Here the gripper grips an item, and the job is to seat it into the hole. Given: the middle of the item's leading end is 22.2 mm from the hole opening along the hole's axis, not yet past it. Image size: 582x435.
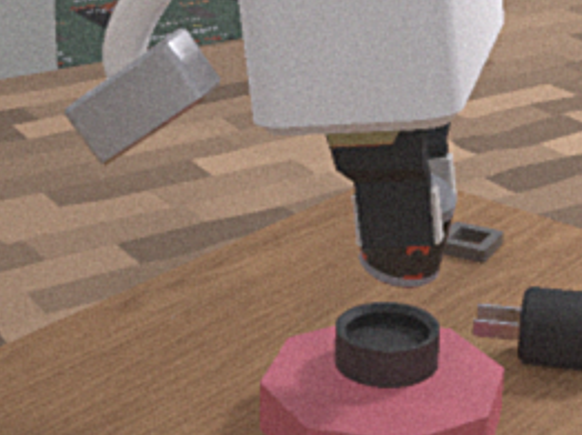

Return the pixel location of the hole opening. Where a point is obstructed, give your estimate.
[387, 325]
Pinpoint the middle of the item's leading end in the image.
[398, 267]
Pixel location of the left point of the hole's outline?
[345, 324]
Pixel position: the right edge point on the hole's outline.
[430, 327]
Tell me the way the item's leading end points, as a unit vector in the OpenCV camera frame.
[-0.18, 0.89, 0.42]
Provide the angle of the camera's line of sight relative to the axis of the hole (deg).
62°
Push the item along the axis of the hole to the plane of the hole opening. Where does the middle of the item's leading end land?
[396, 327]
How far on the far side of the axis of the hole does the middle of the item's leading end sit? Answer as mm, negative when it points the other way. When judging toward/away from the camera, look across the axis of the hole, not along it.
-1.3
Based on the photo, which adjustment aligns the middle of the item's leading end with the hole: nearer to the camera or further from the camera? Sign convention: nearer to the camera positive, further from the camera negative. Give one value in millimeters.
-1.3
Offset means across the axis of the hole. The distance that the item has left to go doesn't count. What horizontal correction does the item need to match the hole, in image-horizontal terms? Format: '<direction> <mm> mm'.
left 2.9 mm
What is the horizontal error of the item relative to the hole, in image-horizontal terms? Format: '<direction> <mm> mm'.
right 2.9 mm
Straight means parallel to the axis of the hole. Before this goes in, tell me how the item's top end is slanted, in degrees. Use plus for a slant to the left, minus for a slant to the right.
-9°
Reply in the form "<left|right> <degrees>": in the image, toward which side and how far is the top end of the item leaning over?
right 9
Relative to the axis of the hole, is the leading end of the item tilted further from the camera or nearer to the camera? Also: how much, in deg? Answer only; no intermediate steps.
Further, 7°
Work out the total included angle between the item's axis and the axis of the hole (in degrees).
12°
